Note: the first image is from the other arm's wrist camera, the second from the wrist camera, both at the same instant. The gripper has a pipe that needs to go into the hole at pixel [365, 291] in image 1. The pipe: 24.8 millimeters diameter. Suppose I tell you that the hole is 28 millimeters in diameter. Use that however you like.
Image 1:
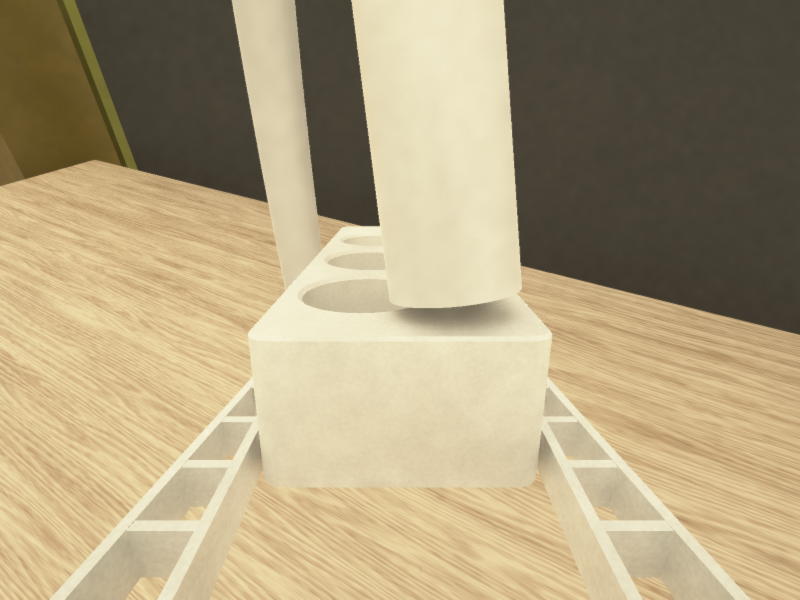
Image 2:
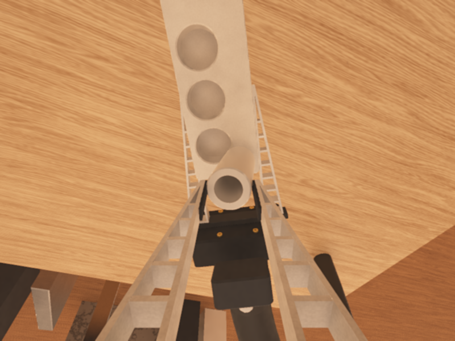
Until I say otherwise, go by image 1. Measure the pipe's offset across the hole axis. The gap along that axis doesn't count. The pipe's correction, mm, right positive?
-18.2 mm
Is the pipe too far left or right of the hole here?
right
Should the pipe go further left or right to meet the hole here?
left
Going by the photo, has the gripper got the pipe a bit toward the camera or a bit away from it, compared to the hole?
A bit toward the camera, 13.8 mm.
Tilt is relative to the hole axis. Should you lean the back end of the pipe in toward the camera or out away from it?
toward
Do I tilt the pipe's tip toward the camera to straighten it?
No.
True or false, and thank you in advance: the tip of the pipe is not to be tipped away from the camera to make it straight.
False
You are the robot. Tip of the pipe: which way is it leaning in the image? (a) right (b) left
a
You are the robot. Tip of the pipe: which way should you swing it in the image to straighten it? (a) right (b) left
b
